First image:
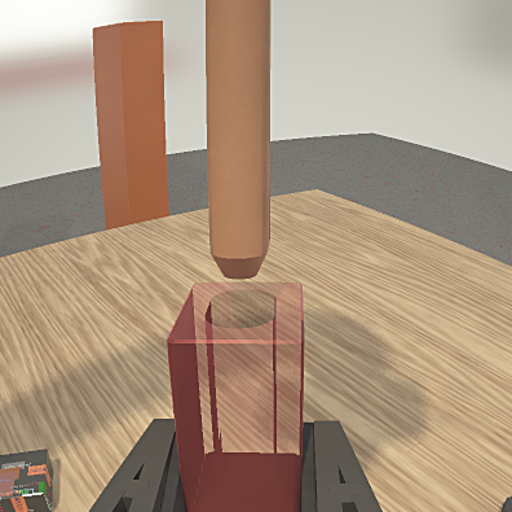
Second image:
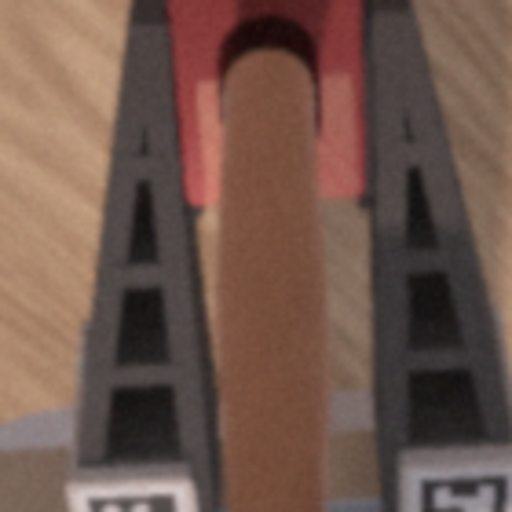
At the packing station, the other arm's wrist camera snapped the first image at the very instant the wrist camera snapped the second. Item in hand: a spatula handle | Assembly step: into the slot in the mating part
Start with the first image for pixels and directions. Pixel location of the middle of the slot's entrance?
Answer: [241, 307]
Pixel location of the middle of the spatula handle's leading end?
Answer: [241, 270]
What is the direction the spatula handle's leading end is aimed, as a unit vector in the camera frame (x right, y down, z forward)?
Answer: [-0.01, 0.88, 0.48]
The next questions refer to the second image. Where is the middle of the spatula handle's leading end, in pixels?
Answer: [269, 105]
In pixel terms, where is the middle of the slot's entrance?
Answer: [269, 92]
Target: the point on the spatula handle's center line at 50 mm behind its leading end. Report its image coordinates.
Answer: [274, 385]
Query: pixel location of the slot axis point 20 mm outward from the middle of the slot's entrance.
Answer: [270, 178]
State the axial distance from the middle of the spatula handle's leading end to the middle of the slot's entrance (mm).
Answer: 5.7 mm
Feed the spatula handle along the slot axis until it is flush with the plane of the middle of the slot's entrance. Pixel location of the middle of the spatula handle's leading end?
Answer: [269, 83]
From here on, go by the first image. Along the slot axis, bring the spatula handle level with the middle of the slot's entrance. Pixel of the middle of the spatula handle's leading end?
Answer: [242, 304]
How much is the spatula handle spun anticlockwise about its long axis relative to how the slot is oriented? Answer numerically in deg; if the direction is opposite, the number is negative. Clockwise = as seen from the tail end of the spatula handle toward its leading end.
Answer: 0
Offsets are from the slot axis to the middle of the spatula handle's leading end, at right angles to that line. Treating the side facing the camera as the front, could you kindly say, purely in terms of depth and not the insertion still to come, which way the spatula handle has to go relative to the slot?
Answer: Toward the front
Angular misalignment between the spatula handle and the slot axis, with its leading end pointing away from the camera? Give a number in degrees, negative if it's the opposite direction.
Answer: 0
